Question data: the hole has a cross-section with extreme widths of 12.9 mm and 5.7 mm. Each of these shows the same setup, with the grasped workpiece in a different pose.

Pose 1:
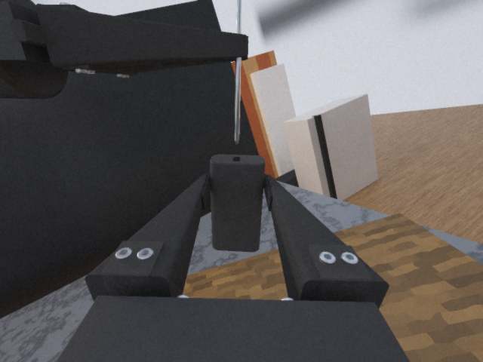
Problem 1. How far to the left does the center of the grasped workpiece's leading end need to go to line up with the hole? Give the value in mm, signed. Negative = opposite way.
0
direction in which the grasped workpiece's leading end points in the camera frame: [-0.01, 0.92, 0.38]

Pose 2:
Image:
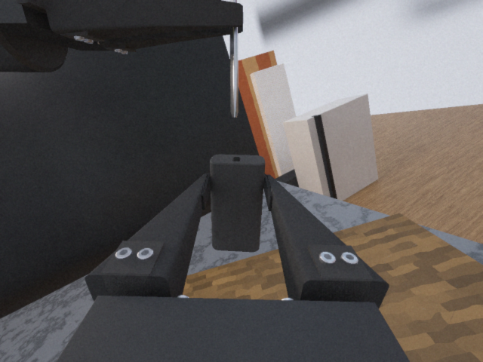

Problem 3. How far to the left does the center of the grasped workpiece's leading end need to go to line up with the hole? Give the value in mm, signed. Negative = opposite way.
-2
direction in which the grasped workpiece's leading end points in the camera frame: [0.01, 0.96, 0.26]

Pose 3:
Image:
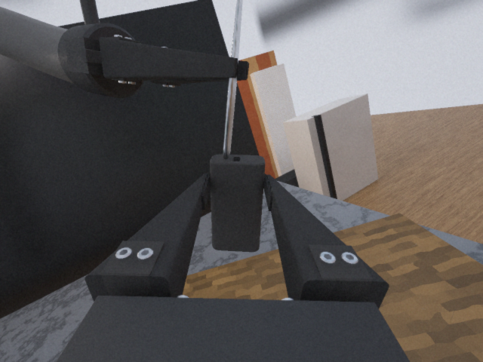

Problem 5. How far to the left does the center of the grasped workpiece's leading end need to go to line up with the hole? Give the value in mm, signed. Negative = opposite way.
-8
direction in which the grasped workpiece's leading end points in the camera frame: [-0.10, 0.92, 0.39]

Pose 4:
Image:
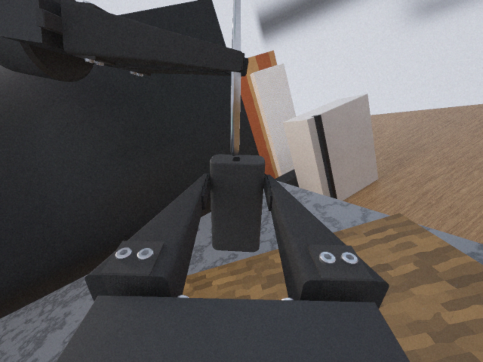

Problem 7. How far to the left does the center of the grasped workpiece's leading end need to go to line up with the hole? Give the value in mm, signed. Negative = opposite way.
-1
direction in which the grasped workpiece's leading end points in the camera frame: [-0.01, 0.92, 0.38]

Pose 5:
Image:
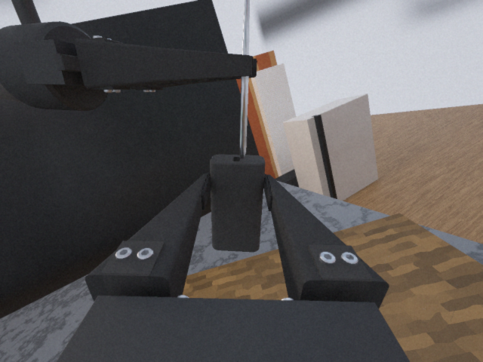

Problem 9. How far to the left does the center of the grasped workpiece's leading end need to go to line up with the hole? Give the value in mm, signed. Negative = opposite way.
5
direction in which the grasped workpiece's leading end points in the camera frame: [-0.01, 0.92, 0.38]

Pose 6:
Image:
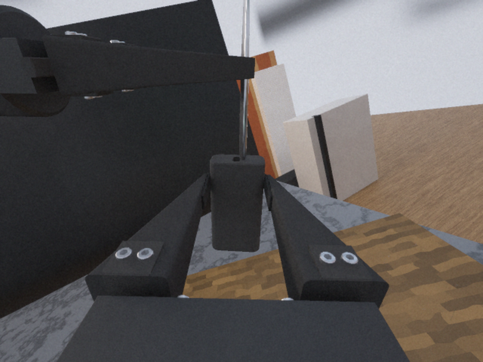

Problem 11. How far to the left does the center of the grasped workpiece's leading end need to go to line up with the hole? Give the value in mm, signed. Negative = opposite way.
5
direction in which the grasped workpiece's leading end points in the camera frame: [-0.01, 0.89, 0.47]

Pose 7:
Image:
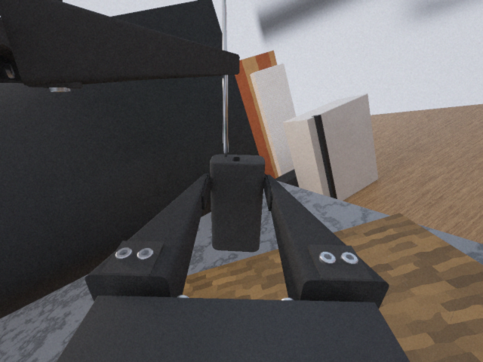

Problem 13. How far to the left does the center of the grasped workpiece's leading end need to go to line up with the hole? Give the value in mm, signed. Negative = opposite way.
-8
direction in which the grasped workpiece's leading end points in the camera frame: [0.00, 0.92, 0.38]
